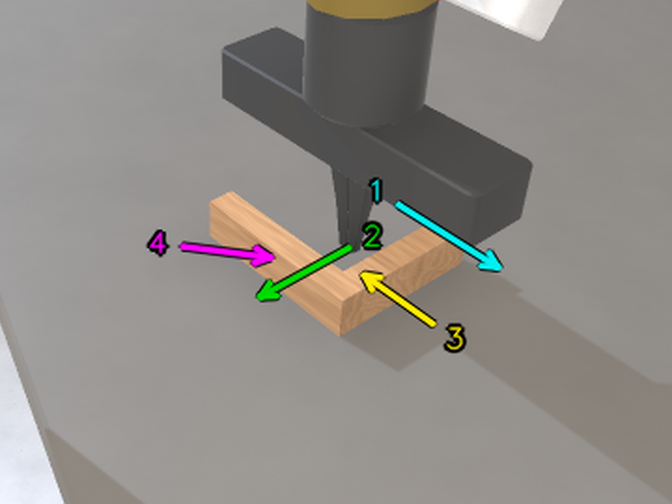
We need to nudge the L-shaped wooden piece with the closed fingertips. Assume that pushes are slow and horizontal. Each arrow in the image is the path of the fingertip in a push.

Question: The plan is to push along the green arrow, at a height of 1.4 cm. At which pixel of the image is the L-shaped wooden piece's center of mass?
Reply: (332, 262)

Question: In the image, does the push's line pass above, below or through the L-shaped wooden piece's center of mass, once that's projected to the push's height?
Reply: Through it

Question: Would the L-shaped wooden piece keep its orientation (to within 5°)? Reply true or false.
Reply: true
